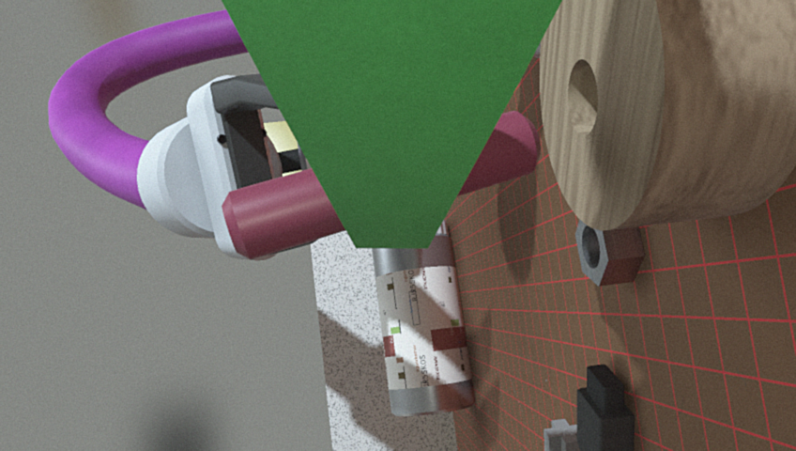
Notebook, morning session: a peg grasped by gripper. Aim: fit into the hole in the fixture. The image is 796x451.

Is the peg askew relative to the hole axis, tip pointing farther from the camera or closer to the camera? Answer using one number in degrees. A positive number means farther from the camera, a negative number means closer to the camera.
8
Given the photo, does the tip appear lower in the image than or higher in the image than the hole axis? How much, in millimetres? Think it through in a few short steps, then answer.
Tip at (529, 140), hole at (581, 98)
Gap along the axis ≈ 11.8 mm
Pushed straight in, it lands at (585, 134)
Its miss has a component of 36.6 px down in the image
Scale that way ≈ 4.96 px/mm
Offset = 36.6 / 4.96 = 7.4 mm
So: 7.4 mm lower
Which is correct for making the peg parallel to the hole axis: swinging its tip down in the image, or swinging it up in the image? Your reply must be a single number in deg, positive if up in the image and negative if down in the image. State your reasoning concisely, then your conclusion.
Tip at (529, 140)
50 mm back along its center line: (291, 210)
If it were straight, that would be at (283, 166)
The difference has a component of 42.4 px down in the image
At about 5.18 px/mm, that's 42.4 / 5.18 = 8.2 mm
Its tail end leans asin(8.2 / 50) = 9° that way, so its tip points up in the image
So: -9
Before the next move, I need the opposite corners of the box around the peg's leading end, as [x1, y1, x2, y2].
[518, 118, 540, 162]
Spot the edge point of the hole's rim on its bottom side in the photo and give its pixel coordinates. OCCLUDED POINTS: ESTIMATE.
(583, 135)
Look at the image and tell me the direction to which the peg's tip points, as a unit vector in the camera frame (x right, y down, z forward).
[0.94, -0.29, 0.18]
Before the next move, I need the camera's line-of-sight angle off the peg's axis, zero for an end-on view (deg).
65
